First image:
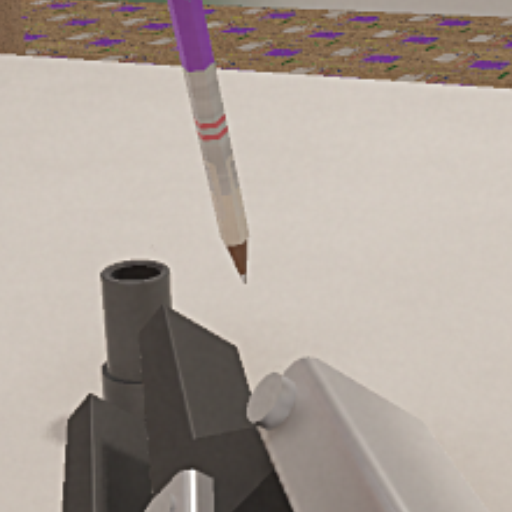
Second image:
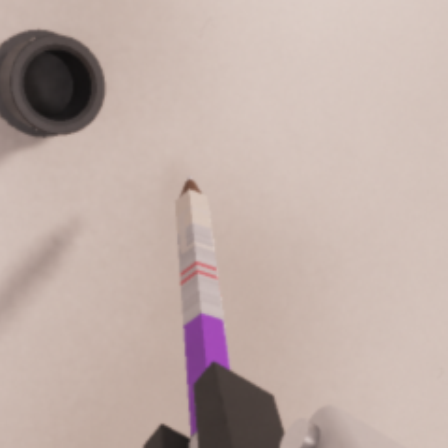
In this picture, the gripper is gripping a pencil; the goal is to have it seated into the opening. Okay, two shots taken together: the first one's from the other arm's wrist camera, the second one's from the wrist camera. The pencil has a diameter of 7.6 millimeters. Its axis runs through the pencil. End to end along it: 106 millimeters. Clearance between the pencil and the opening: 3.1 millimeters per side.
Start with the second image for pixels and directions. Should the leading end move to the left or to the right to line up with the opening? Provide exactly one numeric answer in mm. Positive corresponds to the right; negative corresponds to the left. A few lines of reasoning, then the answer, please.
Leading end at [189, 177], opening at [58, 85]
Gap along the axis ≈ 0.3 mm
Pushed straight in, it lands at [189, 177]
Its miss has a component of 126.9 px to the right
Scale that way ≈ 4.72 px/mm
Offset = 126.9 / 4.72 = 26.9 mm
Answer: -26.9
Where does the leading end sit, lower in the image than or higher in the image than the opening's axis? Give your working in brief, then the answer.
Leading end at [189, 177], opening at [58, 85]
Gap along the axis ≈ 0.3 mm
Pushed straight in, it lands at [189, 177]
Its miss has a component of 93.6 px toward the bottom of the picture
Scale that way ≈ 4.99 px/mm
Offset = 93.6 / 4.99 = 18.8 mm
Answer: Lower
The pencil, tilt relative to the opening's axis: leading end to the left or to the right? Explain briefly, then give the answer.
Leading end at [189, 177]
50 mm back along its center line: [200, 287]
If it were straight, that would be at [261, 204]
The difference has a component of 56.6 px to the left
At about 5.52 px/mm, that's 56.6 / 5.52 = 10.3 mm
Its tail end leans asin(10.3 / 50) = 12° that way, so its leading end points to the right
Answer: Right
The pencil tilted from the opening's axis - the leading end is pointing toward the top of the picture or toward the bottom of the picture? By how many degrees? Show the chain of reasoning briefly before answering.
Leading end at [189, 177]
50 mm back along its center line: [200, 287]
If it were straight, that would be at [261, 204]
The difference has a component of 83.7 px toward the bottom of the picture
At about 5.79 px/mm, that's 83.7 / 5.79 = 14.5 mm
Its tail end leans asin(14.5 / 50) = 17° that way, so its leading end points toward the top of the picture
Answer: Up, 17°
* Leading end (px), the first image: [245, 283]
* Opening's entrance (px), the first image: [135, 270]
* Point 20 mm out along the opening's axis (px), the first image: [130, 200]
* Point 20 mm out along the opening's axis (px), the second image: [72, 86]
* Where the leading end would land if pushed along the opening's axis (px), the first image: [245, 284]
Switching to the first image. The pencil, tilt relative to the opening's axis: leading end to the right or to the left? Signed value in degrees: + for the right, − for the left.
9
